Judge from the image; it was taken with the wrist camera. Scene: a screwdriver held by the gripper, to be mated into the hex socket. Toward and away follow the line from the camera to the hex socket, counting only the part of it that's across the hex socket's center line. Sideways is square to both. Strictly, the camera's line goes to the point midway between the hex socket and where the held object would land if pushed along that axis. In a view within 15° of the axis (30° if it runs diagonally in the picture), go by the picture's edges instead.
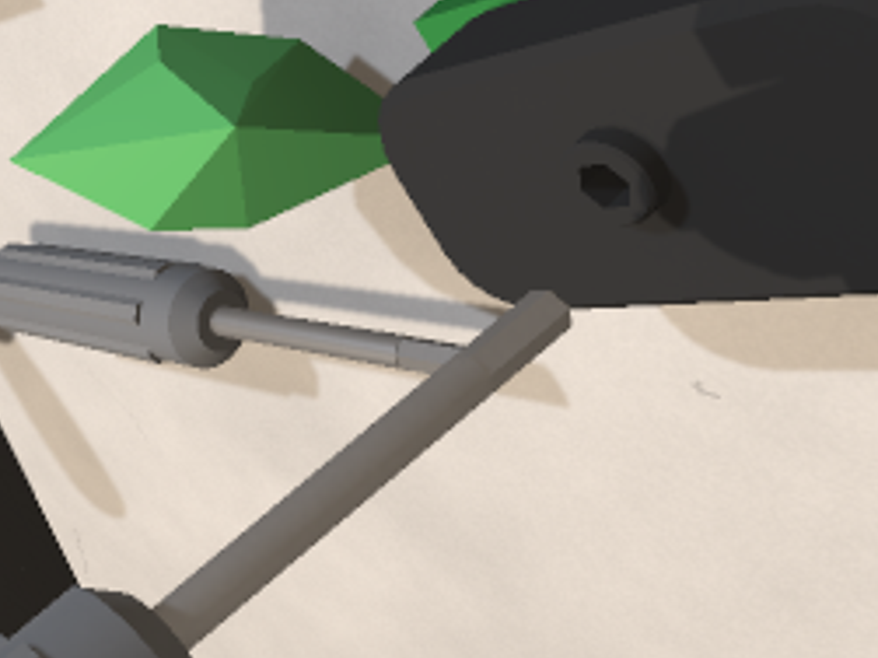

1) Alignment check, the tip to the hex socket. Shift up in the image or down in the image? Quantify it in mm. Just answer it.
Up, 4.5 mm
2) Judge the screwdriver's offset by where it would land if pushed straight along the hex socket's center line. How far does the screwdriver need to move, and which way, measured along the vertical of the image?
4.5 mm toward the top
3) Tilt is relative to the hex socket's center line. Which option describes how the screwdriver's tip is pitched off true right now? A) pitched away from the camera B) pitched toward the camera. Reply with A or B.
B
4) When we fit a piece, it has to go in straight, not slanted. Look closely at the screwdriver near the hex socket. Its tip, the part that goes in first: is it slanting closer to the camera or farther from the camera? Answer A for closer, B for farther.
A
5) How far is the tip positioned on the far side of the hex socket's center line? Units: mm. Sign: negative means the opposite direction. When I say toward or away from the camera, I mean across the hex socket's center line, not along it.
2.6
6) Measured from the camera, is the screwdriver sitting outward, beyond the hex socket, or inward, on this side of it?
Outward
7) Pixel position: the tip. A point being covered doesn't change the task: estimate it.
(553, 306)
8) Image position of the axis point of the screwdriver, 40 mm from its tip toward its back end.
(215, 591)
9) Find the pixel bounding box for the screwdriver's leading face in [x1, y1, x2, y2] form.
[533, 288, 574, 324]
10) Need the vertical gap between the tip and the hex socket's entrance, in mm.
10.9 mm
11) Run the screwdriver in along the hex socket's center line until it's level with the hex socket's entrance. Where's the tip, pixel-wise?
(630, 234)
